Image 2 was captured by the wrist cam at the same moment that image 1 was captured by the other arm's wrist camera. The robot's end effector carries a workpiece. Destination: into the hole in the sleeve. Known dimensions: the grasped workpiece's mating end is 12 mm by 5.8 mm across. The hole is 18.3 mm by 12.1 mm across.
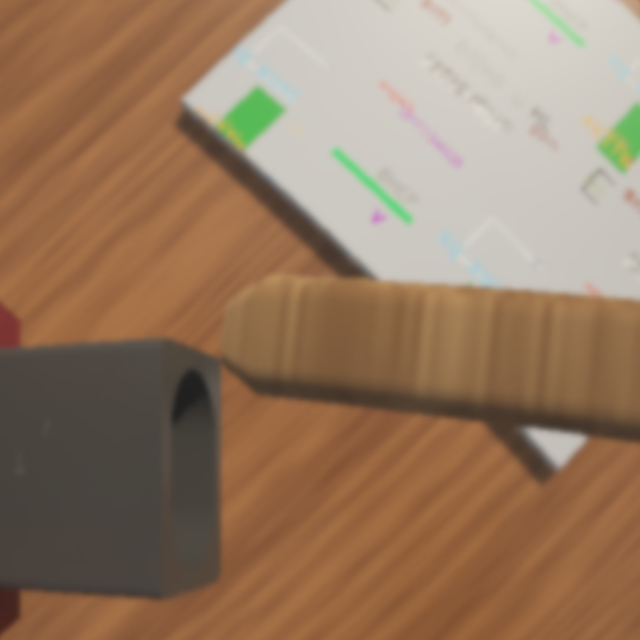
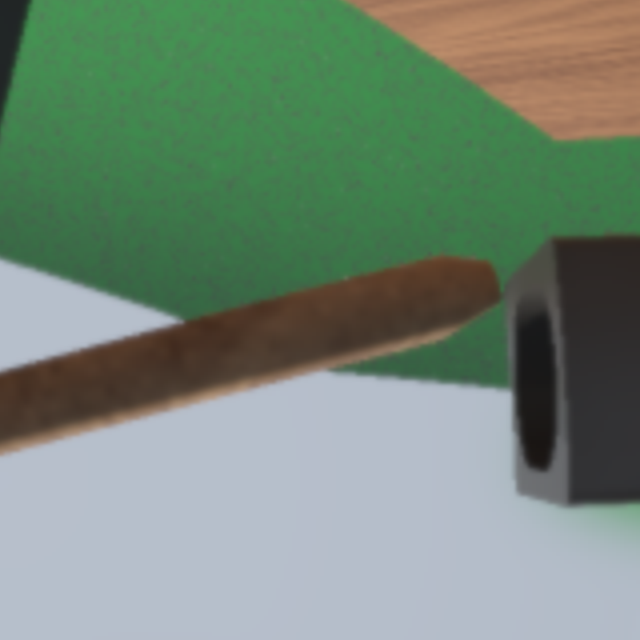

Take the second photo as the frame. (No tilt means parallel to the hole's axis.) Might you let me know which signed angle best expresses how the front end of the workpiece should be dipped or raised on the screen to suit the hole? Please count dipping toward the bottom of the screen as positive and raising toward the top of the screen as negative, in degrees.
+11°
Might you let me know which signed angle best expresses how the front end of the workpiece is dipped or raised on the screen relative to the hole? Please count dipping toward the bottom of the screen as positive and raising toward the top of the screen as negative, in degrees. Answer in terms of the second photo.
-11°
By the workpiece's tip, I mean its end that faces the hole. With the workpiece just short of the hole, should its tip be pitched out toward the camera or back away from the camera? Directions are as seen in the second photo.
Out toward the camera
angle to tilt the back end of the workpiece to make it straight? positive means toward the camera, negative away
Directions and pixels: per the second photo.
-9°
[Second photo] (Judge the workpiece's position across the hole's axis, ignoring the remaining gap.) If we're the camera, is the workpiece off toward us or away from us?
away from us
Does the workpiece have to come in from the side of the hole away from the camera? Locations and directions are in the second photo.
Yes
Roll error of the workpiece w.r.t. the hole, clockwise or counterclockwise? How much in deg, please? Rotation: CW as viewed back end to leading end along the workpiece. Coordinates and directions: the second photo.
counterclockwise, 1°
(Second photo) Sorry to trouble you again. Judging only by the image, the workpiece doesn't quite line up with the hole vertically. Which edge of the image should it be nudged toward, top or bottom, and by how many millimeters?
Bottom, 6.9 mm
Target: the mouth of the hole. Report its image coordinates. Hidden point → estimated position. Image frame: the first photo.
(194, 469)
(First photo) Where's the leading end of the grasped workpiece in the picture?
(231, 333)
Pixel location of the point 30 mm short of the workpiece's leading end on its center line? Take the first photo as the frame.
(529, 358)
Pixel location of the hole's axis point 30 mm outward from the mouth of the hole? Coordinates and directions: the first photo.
(532, 470)
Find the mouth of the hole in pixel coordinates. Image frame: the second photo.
(533, 380)
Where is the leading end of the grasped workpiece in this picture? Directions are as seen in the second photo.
(486, 286)
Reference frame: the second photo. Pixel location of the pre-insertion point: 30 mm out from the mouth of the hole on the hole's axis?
(99, 401)
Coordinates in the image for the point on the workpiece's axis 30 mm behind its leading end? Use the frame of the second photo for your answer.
(122, 381)
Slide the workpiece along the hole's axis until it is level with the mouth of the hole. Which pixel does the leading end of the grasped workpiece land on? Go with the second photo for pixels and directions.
(499, 286)
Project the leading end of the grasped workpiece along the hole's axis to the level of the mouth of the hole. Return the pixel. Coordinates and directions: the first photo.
(222, 333)
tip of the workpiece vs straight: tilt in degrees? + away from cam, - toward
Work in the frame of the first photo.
+13°
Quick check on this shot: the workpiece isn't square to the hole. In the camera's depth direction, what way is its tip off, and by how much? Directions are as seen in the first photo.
Away from the camera, 13°
